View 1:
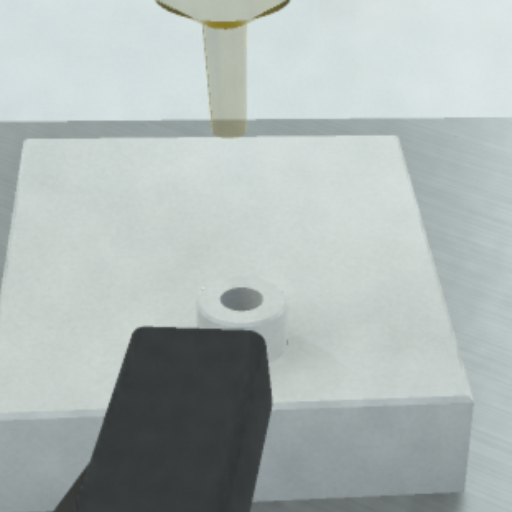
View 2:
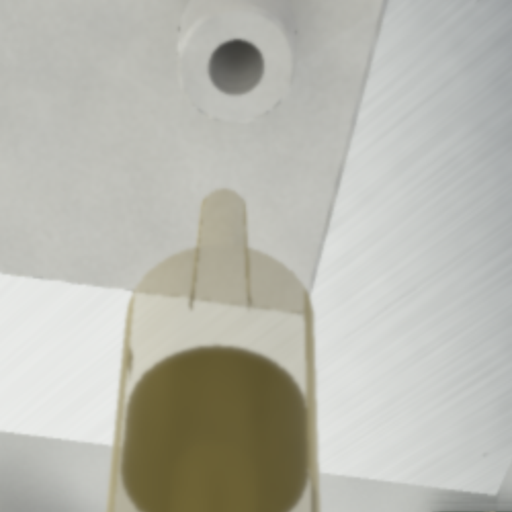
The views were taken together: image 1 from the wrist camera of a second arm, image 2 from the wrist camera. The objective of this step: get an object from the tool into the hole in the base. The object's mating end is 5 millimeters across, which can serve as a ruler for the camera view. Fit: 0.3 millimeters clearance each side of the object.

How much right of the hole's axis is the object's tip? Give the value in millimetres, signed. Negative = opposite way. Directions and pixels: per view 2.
-0.6
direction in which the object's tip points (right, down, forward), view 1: [-0.04, 0.75, 0.66]

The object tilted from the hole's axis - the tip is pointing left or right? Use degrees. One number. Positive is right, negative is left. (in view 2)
0
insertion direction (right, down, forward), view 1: [-0.06, 0.76, 0.65]
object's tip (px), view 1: (228,130)

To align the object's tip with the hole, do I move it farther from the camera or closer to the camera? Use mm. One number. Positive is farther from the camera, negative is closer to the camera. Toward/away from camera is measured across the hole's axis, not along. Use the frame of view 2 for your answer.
-0.9

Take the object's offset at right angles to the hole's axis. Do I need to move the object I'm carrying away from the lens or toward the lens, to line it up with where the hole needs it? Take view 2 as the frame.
I need to move it toward the lens.
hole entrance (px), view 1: (241,299)
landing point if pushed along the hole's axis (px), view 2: (229,77)
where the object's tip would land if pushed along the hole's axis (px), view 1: (233,297)
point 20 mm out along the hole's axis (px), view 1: (238,155)
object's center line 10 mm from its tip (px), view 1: (225,48)
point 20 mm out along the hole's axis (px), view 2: (231,181)
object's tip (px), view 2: (223,209)
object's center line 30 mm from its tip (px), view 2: (215,443)
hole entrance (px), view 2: (236,67)
